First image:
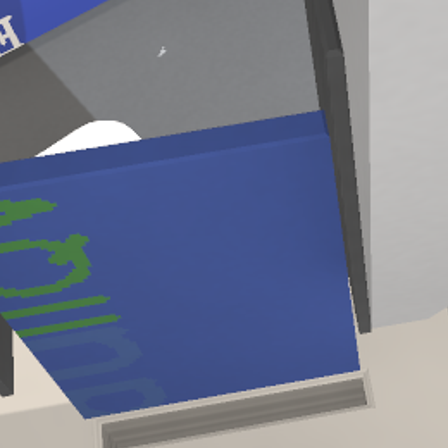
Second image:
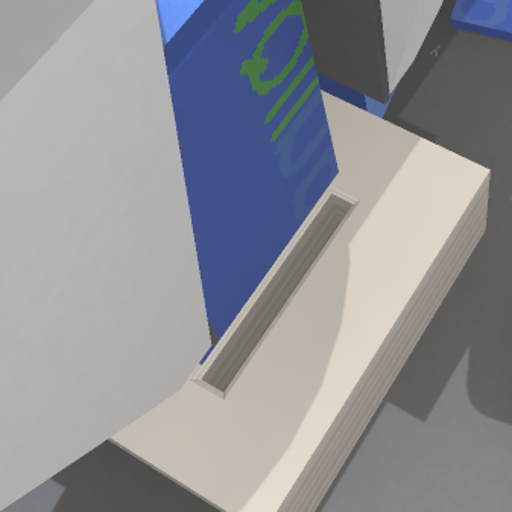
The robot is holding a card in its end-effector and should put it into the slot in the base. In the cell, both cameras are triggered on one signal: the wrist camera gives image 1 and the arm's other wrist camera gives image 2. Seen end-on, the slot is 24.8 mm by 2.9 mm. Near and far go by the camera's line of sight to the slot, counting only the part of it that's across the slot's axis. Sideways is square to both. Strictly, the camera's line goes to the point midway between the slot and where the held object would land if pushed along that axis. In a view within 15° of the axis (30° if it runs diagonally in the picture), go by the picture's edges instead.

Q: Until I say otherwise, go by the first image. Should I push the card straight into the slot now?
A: Yes. It's lined up and straight, so slide it straight in.
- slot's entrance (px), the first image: [233, 411]
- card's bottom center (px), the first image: [222, 384]
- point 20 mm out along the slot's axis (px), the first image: [186, 306]
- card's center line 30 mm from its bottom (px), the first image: [131, 175]
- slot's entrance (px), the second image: [279, 285]
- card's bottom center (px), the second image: [265, 259]
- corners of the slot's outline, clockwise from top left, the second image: [331, 190], [352, 201], [222, 390], [199, 377]
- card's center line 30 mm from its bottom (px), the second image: [182, 71]
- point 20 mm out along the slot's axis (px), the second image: [238, 190]
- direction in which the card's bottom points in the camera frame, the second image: [0.03, 0.44, 0.90]
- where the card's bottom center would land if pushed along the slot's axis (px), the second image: [276, 285]
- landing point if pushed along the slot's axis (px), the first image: [235, 413]
